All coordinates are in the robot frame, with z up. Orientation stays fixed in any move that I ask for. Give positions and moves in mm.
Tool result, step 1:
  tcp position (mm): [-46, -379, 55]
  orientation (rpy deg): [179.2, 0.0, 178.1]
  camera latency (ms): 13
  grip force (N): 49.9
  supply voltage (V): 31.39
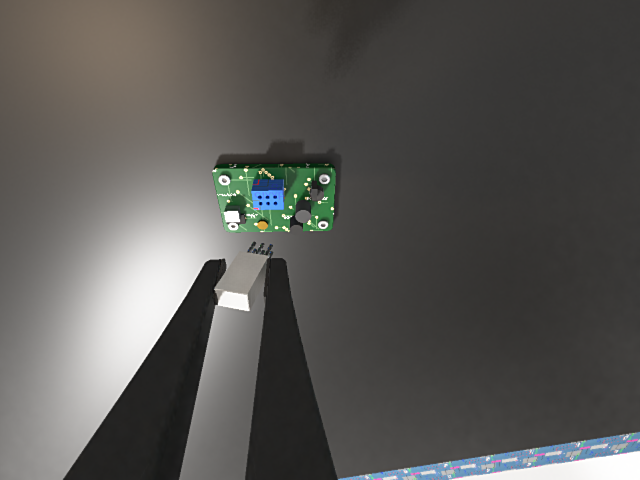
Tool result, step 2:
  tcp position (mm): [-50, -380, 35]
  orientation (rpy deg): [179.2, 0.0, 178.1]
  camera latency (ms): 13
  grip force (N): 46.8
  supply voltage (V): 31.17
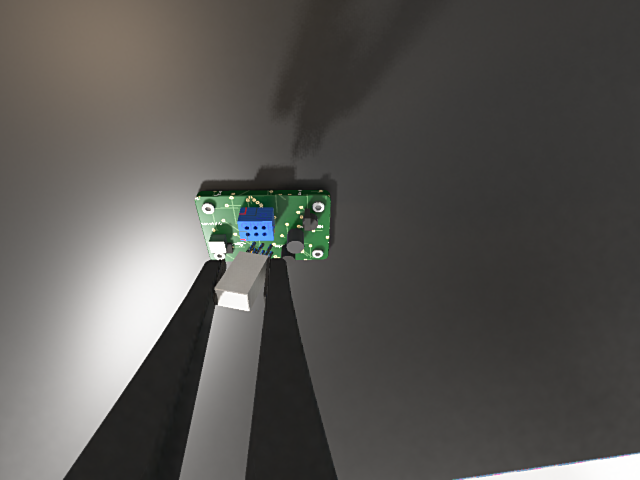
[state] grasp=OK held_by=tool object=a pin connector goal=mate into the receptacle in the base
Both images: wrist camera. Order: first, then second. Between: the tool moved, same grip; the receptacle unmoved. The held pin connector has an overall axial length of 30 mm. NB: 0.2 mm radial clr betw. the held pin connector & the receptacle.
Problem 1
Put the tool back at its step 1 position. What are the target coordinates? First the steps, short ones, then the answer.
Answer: Now at [-50, -380, 35]
Move by [4, 1, 20]
x: -50 + 4 = -46
y: -380 + 1 = -379
z: 35 + 20 = 55
Answer: [-46, -379, 55]
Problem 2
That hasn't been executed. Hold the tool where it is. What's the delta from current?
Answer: [0, 0, 0]
